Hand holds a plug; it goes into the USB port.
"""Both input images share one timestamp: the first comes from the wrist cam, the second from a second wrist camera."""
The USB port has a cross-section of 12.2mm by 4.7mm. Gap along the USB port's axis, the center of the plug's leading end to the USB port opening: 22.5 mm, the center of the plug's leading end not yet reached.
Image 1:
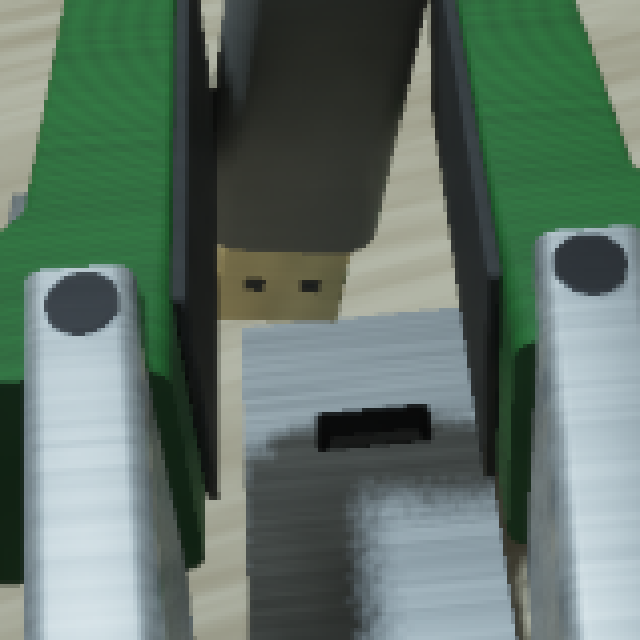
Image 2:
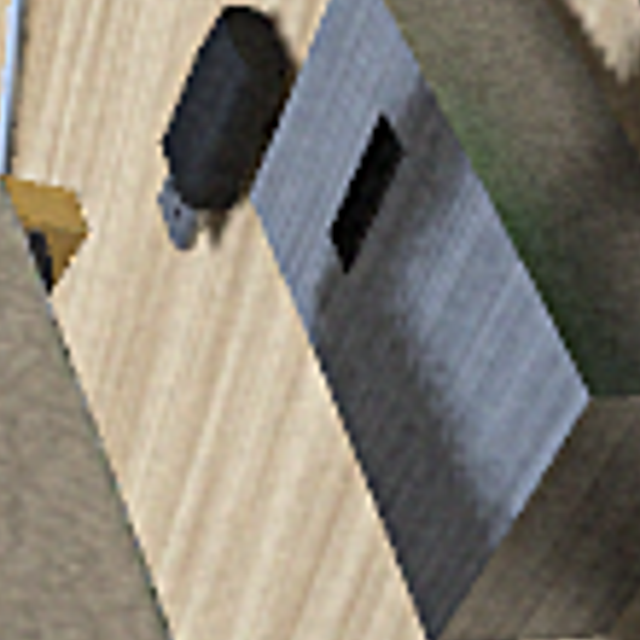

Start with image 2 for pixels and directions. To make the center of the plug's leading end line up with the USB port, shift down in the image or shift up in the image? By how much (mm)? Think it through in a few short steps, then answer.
Leading end at (47, 269), USB port at (364, 194)
Gap along the axis ≈ 22.5 mm
Pushed straight in, it lands at (327, 273)
Its miss has a component of 79.4 px down in the image
Scale that way ≈ 13.65 px/mm
Offset = 79.4 / 13.65 = 5.8 mm
=> up, 5.8 mm

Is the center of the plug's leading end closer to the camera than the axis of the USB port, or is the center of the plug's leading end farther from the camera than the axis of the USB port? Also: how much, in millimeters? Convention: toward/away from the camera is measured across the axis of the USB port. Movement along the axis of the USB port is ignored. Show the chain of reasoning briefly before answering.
Image 2: leading end at (47, 269), USB port at (364, 194)
Image 1: leading end at (275, 304), USB port at (373, 427)
Let g be the gap along the axis, d the offset away from image 2's camera, and s the offset downward in image 2
s ≈ 5.8 mm
In image 2 it looks 22.5 mm out along the axis: 0.88 g + 0.47 d - 0.01 s = 22.5
In image 1 it looks -8.2 mm across the axis (right is positive): -0.68 d - 0.74 s = -8.2
Solving: g = 22.6 mm, d = 5.7 mm
=> farther, 5.7 mm

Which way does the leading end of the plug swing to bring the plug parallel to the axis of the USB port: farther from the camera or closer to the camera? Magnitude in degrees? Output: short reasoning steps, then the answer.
If it were straight, the plug would be seen about 70° from end-on
It's seen about 63° from end-on
Its tail end leans 70 - 63 = 7° closer to the camera, so its leading end points farther from the camera
=> closer, 7 degrees
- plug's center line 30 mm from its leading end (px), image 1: (311, 86)
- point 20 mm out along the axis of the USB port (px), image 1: (360, 313)
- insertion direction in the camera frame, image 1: [0.08, 0.74, 0.67]
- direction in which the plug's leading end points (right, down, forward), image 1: [-0.13, 0.75, 0.65]
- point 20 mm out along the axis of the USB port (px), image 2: (111, 188)
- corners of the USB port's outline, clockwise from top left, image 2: (382, 108), (404, 153), (347, 277), (327, 232)
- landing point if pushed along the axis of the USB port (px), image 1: (296, 433)
